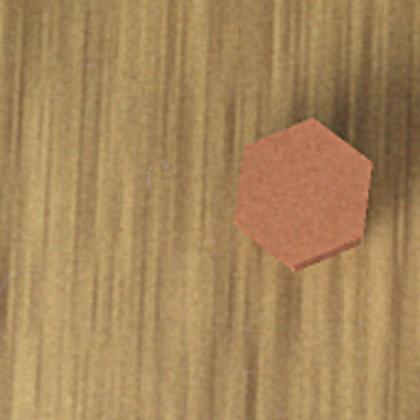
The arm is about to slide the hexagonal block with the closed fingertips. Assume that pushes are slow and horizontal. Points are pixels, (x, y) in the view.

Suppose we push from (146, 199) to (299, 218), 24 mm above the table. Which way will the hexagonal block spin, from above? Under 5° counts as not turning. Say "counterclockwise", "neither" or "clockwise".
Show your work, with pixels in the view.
In the view, it goes mostly right.
The center of mass is at (303, 197).
The push's line passes below the center of mass.
Pushing right, below the center of mass, turns it counterclockwise.
Answer: counterclockwise
